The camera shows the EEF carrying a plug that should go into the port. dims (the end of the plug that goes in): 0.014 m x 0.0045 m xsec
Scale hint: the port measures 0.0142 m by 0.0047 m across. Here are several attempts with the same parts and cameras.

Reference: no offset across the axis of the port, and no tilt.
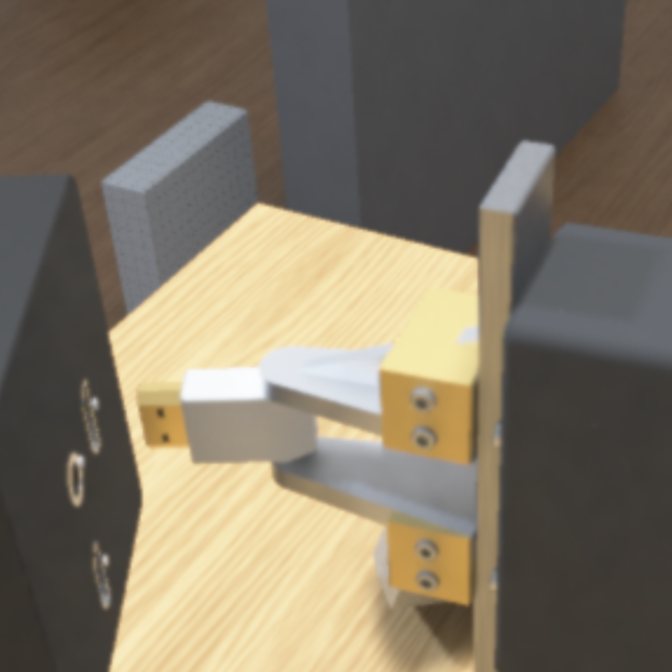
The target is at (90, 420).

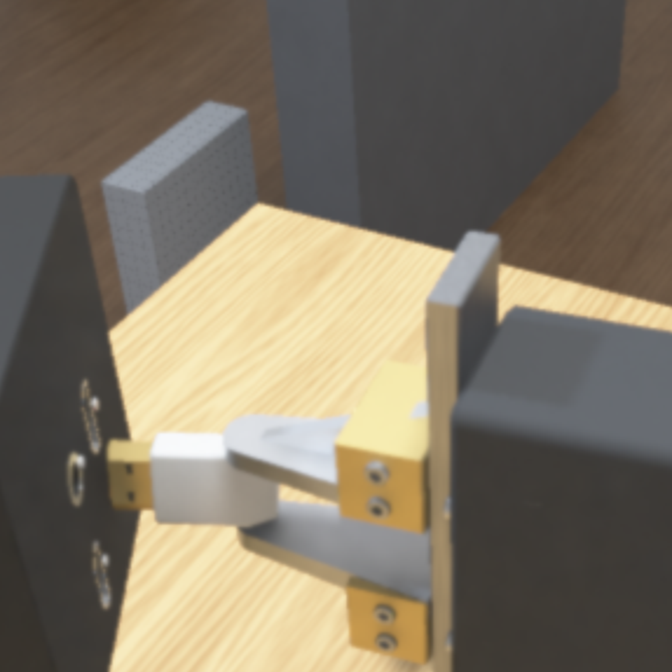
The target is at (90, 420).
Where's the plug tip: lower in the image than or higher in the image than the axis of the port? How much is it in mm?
lower, 11.2 mm
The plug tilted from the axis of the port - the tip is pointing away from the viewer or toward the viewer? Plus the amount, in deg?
toward, 2°
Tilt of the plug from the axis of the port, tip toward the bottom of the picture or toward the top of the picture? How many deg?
up, 3°
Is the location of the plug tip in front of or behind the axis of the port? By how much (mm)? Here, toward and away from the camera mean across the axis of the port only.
behind, 6.7 mm
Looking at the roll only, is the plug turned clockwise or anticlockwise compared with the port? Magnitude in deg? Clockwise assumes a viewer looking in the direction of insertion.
clockwise, 12°
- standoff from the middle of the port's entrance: 1.9 mm

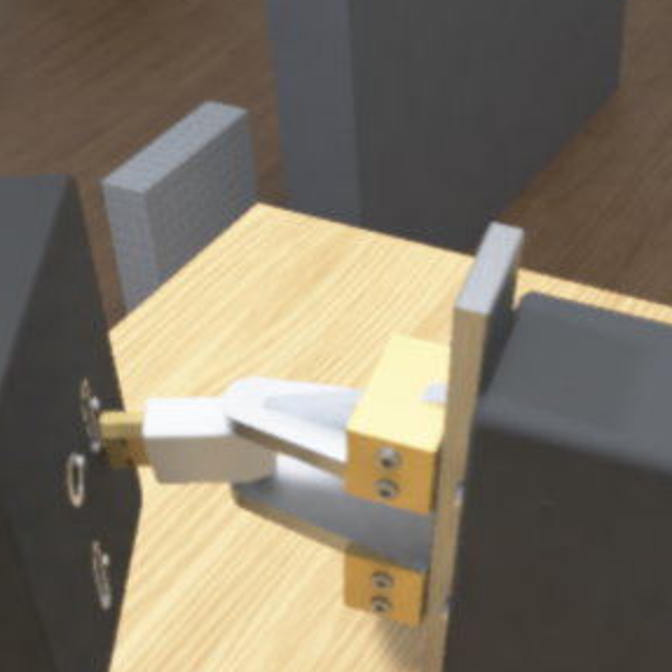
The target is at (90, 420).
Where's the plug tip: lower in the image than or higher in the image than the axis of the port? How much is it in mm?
lower, 4.7 mm
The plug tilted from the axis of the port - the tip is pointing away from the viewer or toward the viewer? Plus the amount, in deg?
0°
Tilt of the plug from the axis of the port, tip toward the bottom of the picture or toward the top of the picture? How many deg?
0°
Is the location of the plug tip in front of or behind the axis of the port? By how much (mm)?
behind, 6.7 mm
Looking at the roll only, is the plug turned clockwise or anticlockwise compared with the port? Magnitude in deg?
anticlockwise, 14°
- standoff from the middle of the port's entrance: 1.5 mm

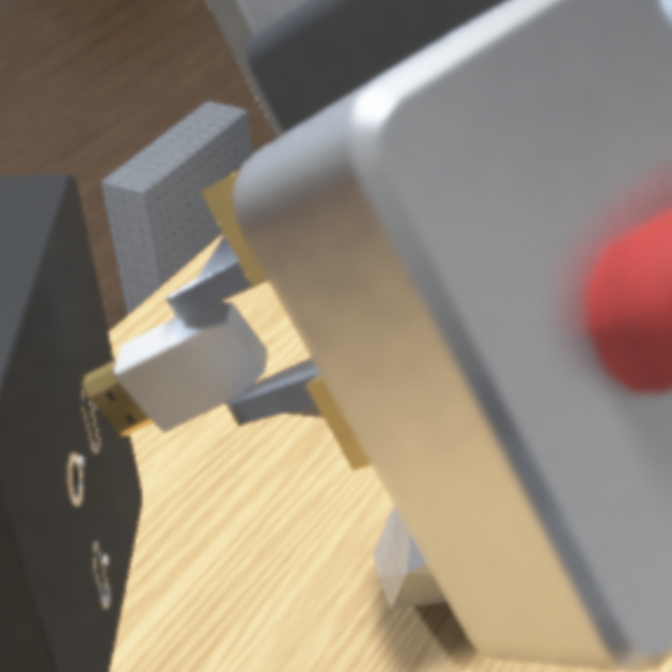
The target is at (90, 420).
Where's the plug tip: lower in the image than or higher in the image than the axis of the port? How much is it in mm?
higher, 2.0 mm
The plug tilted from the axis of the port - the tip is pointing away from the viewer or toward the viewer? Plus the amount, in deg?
away, 18°
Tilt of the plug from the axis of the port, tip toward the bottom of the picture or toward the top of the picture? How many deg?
down, 22°
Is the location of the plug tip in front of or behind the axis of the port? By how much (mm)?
in front, 1.0 mm
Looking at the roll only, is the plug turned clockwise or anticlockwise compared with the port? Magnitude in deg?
clockwise, 1°
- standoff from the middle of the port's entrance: 3.3 mm

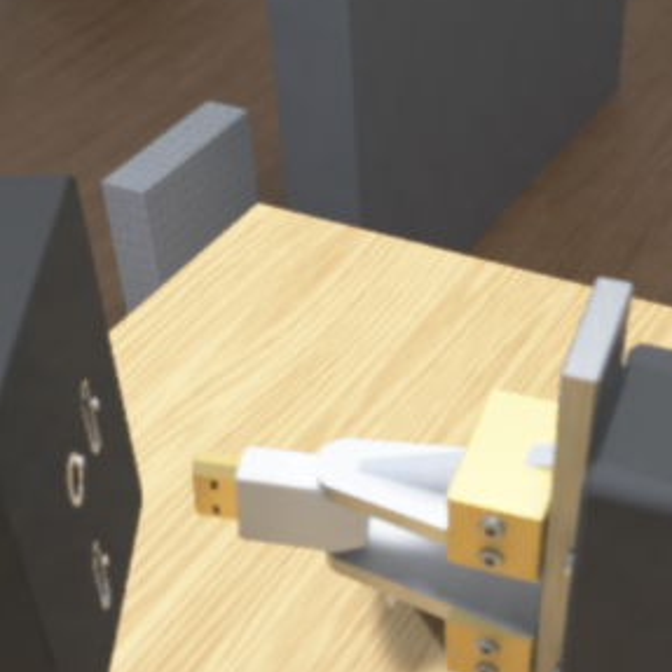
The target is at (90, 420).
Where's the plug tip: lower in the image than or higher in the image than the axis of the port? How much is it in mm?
lower, 13.3 mm
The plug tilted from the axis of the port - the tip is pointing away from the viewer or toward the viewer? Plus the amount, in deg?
away, 4°
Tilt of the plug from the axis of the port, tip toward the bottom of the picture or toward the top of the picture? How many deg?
up, 9°
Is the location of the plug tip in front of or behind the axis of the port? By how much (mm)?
in front, 5.5 mm
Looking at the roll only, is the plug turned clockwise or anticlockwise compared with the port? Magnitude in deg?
0°
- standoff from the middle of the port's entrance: 21.2 mm

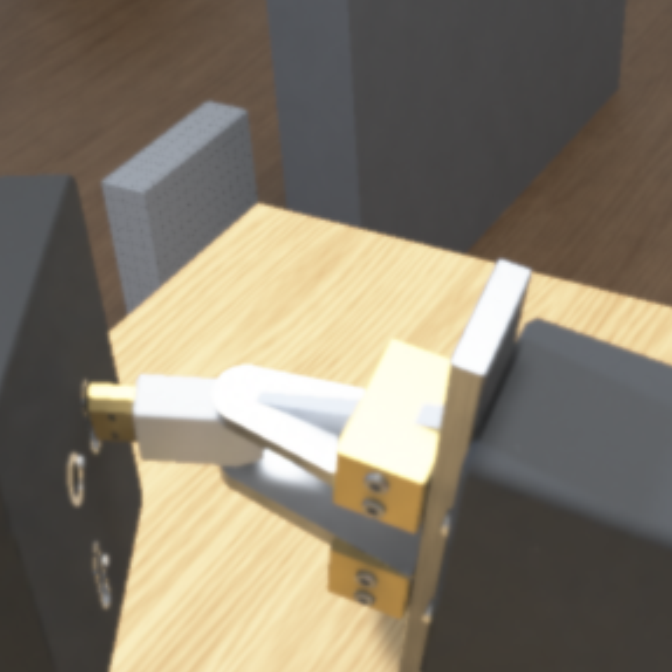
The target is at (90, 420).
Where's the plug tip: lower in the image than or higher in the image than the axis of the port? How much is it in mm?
higher, 0.9 mm
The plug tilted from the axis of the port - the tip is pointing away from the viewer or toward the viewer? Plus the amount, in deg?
toward, 4°
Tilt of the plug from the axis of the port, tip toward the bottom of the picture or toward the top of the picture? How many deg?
up, 5°
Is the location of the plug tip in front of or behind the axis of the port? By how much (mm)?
in front, 1.3 mm
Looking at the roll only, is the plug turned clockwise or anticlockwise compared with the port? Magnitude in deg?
anticlockwise, 18°
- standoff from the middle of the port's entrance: 0.9 mm

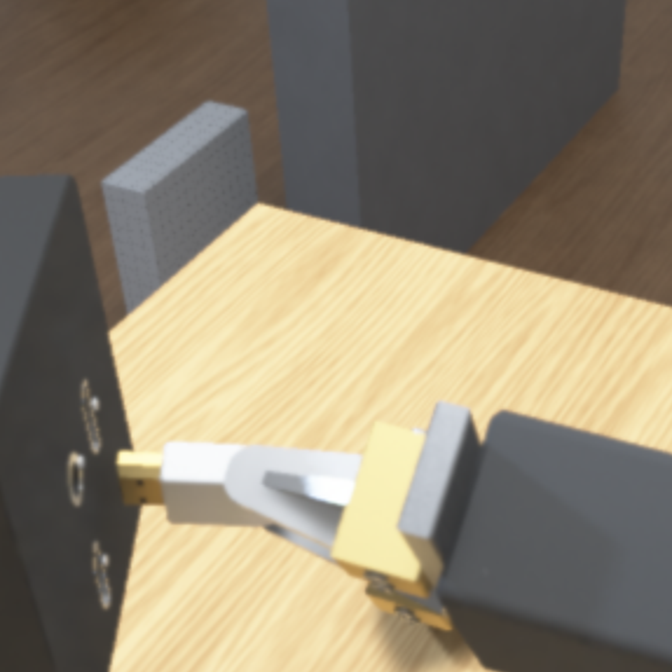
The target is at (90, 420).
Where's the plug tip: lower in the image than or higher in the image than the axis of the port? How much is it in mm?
lower, 12.2 mm
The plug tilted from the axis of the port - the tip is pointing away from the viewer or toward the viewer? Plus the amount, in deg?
toward, 3°
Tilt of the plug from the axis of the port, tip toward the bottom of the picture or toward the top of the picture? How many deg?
up, 4°
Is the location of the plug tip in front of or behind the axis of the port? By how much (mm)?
behind, 9.5 mm
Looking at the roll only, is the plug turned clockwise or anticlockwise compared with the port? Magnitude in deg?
anticlockwise, 15°
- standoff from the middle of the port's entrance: 3.5 mm

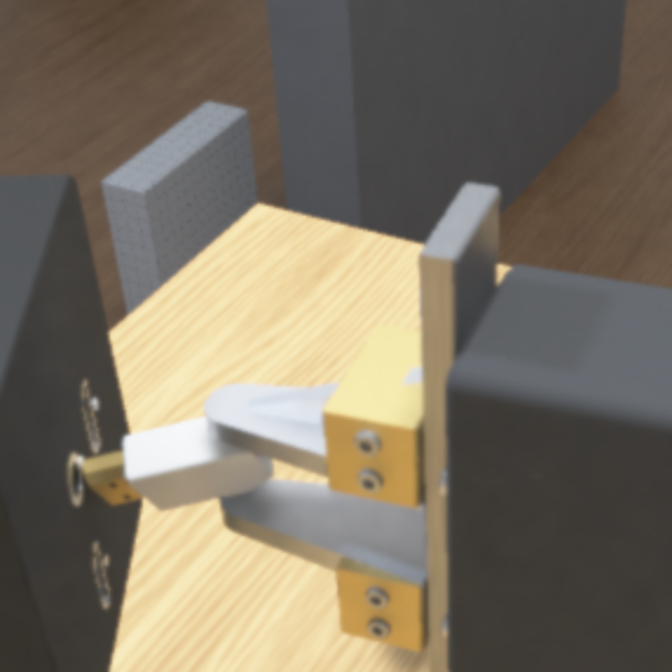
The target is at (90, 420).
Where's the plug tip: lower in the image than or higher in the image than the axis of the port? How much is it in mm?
lower, 12.5 mm
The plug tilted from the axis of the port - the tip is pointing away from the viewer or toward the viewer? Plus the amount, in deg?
away, 10°
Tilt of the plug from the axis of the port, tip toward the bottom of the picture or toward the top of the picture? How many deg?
down, 11°
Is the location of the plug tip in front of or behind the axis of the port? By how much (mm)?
in front, 3.5 mm
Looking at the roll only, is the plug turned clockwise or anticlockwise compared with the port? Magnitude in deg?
anticlockwise, 26°
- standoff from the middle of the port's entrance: 1.9 mm
